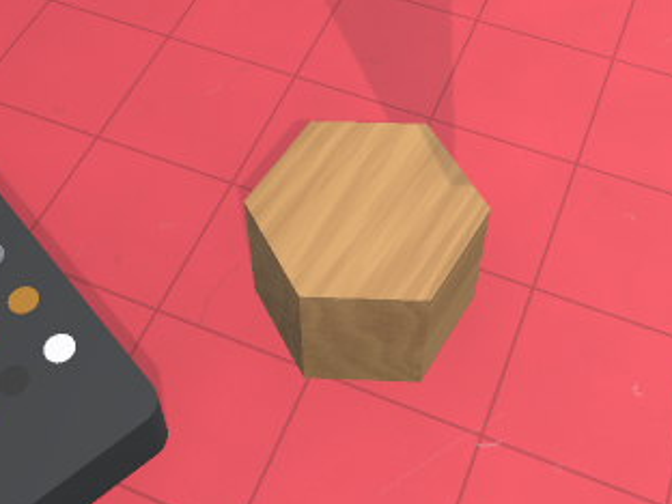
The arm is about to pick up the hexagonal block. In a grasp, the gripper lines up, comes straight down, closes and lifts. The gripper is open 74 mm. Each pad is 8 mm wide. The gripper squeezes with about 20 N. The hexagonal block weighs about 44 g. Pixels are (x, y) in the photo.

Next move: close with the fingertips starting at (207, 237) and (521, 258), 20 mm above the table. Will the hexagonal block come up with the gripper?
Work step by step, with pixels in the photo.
Way in: clear.
The fingers overlap it by 18 mm from their tips.
Width at the pads: 54 mm
Once gripped, the pads press on it head-on.
Weight: about 44 g
Center of mass: (365, 251), 0 mm horizontally from the middle of where it's gripped
The pads can hold that.
Answer: Yes
